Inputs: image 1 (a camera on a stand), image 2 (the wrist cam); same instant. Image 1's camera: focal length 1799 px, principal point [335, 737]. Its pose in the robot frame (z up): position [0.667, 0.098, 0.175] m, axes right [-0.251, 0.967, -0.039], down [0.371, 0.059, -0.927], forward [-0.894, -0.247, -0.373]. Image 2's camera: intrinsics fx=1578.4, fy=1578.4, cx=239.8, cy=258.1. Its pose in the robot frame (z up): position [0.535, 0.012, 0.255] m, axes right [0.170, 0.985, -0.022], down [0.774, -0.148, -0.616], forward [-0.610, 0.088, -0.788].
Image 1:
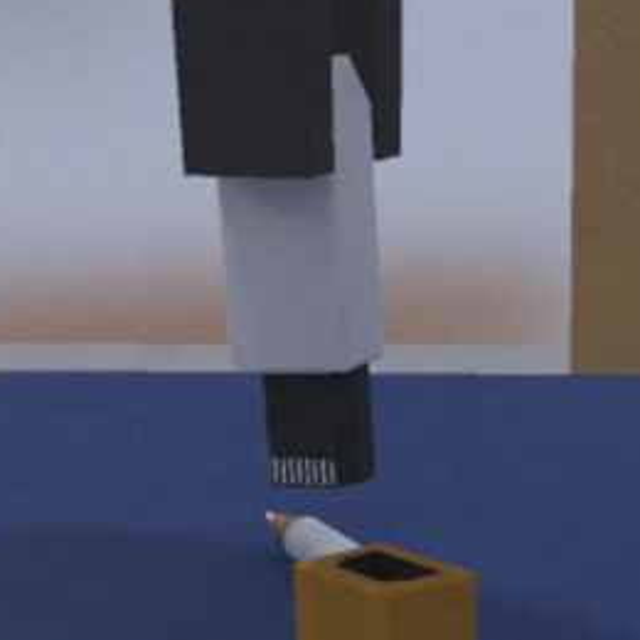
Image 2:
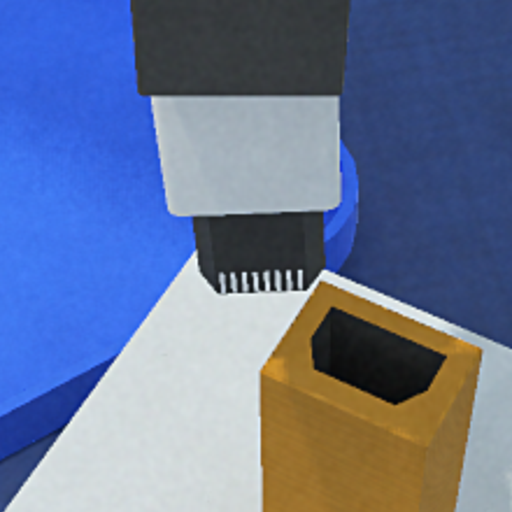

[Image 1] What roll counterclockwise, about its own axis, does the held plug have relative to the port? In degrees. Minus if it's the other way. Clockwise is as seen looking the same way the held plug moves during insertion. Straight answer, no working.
29

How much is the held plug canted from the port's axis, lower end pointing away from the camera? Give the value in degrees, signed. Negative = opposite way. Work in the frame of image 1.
-2

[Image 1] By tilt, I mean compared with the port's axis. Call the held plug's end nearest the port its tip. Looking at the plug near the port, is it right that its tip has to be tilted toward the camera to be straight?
No

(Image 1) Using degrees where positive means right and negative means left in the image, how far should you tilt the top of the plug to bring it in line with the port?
2°

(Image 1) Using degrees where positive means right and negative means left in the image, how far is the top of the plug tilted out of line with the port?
-2°

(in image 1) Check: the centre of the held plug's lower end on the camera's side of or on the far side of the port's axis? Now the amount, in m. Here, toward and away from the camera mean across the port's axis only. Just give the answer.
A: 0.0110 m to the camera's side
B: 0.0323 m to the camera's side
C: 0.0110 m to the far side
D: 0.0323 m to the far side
C

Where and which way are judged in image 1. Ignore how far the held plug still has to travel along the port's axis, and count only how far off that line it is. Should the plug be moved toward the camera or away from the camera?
toward the camera

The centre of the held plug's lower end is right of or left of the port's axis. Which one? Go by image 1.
Left

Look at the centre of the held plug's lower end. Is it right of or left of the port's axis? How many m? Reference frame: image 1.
Left, 0.0088 m
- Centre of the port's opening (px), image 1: [383, 567]
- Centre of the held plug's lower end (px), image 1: [317, 481]
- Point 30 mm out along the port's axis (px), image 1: [376, 348]
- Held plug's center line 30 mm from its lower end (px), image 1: [301, 264]
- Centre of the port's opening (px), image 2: [371, 358]
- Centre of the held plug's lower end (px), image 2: [262, 265]
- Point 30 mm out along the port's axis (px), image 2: [384, 190]
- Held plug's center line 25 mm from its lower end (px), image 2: [249, 110]
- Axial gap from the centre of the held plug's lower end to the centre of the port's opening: 0.0097 m
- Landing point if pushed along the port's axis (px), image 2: [263, 315]
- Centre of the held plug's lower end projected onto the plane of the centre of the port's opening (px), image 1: [320, 547]

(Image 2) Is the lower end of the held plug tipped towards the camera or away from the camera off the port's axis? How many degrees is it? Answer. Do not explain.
Towards, 1°

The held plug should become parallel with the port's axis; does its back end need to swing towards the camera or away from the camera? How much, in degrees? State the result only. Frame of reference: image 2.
Towards, 1°
